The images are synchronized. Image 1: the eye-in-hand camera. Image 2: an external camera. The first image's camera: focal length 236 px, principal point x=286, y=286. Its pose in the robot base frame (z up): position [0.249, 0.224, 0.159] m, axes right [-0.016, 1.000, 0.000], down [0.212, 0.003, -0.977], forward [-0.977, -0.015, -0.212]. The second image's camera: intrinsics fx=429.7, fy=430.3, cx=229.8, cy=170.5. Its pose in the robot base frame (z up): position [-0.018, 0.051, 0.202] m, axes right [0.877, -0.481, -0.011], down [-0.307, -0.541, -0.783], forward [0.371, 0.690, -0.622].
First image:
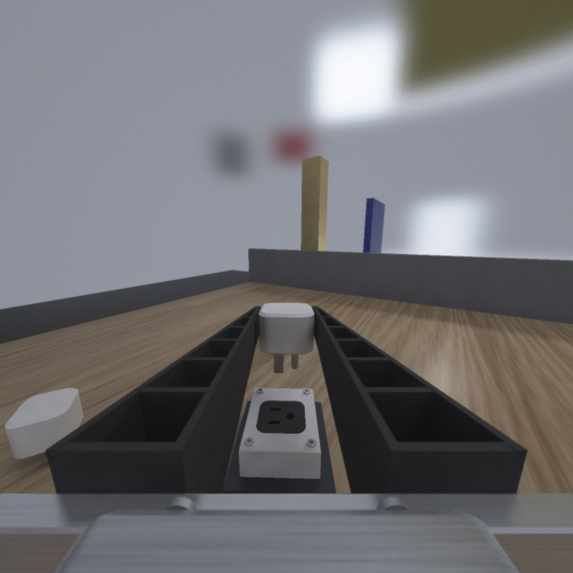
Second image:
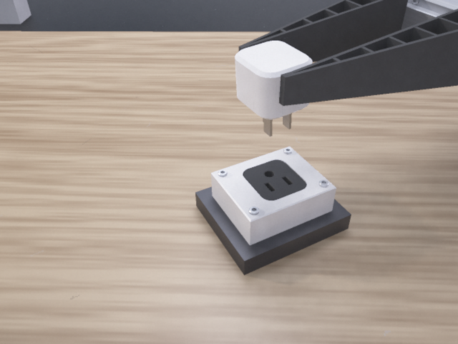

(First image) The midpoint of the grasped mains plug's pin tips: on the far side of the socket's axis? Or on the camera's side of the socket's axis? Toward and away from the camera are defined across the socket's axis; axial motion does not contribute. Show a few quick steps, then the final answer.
The first image: tip at x=286, y=368, socket at x=281, y=415
The second image: tip at x=272, y=126, socket at x=274, y=178
Let g be the gap along the axis, d the offset away from the first image's camera, and s the offset to the right in the first image
s ≈ 3.4 mm
In the first image it looks 28.7 mm out along the axis: 0.76 g + 0.65 d - 0.01 s = 28.7
In the second image it looks 29.7 mm out along the axis: 0.77 g - 0.39 d + 0.5 s = 29.7
Solving: g = 36.9 mm, d = 1.1 mm
Answer: far side
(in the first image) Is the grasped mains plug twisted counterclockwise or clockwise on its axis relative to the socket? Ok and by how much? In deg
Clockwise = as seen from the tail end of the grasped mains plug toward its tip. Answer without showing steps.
counterclockwise, 2°
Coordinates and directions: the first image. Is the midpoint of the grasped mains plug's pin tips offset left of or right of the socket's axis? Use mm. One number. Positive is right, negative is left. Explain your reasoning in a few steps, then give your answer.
Tip at x=286, y=368, socket at x=281, y=415
Gap along the axis ≈ 36.9 mm
Pushed straight in, it lands at x=286, y=414
Its miss has a component of 4.7 px right
Scale that way ≈ 1.39 px/mm
Offset = 4.7 / 1.39 = 3.4 mm
Answer: 3.4
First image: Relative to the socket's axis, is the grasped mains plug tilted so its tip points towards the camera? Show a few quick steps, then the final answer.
If it were straight, the grasped mains plug would be seen about 59° from end-on
It's seen about 62° from end-on
Its tail end leans 62 - 59 = 3° away from the camera, so its tip points towards the camera
Answer: yes
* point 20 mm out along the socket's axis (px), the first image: x=281, y=390
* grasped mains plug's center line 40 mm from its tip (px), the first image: x=286, y=311
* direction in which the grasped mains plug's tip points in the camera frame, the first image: [0.00, 0.99, 0.16]
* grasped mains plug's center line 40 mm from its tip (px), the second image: x=272, y=60
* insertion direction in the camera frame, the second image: [0.01, 0.78, 0.62]
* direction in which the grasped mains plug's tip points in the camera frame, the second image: [0.06, 0.77, 0.64]
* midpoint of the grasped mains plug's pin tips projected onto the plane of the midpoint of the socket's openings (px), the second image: x=269, y=176
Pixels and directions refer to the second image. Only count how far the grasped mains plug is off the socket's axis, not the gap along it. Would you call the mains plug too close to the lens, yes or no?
No
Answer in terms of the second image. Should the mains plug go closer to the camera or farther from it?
Closer
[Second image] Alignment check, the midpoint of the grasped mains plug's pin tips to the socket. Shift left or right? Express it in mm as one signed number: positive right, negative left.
3.0
